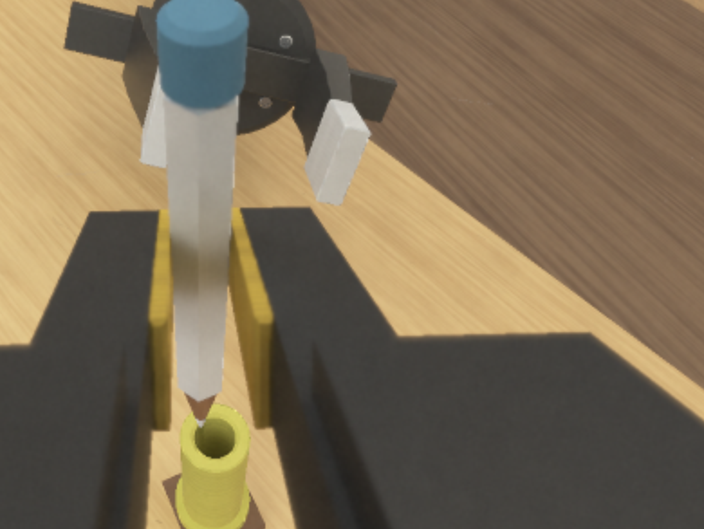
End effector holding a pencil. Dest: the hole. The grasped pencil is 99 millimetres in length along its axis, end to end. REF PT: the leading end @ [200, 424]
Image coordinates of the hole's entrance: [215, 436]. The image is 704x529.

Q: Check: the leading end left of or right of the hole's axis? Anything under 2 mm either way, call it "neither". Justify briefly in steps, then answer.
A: Leading end at [200, 424], hole at [215, 436]
Gap along the axis ≈ 17.3 mm
Pushed straight in, it lands at [200, 456]
Its miss has a component of 14.2 px left
Scale that way ≈ 4.41 px/mm
Offset = 14.2 / 4.41 = 3.2 mm
Answer: Left
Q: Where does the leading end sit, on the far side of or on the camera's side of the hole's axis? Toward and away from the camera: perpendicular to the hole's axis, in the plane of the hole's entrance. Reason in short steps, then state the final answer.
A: Leading end at [200, 424], hole at [215, 436]
Gap along the axis ≈ 17.3 mm
Pushed straight in, it lands at [200, 456]
Its miss has a component of 21.1 px towards the camera
Scale that way ≈ 4.36 px/mm
Offset = 21.1 / 4.36 = 4.8 mm
Answer: Camera's side
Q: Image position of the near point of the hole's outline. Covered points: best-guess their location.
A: [214, 457]
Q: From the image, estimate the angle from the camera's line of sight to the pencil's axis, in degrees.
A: 23 degrees
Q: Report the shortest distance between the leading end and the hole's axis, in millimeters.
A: 5.8 mm
